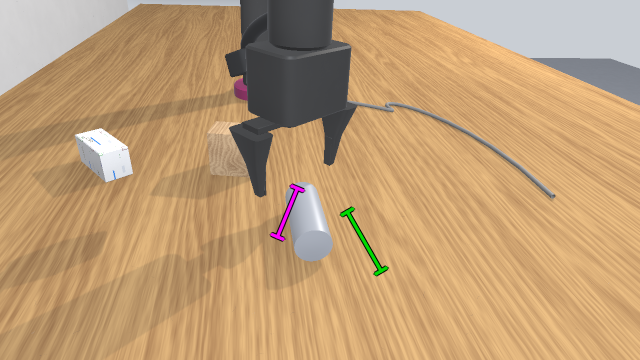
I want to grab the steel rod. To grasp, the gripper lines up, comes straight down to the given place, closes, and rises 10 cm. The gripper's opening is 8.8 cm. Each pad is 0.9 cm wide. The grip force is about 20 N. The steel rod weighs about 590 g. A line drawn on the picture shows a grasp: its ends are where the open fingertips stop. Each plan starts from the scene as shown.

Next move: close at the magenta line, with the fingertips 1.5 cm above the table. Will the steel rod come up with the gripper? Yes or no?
No

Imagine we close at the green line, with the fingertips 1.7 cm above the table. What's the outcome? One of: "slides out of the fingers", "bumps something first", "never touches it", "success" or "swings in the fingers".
never touches it

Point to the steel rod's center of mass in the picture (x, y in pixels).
(307, 218)
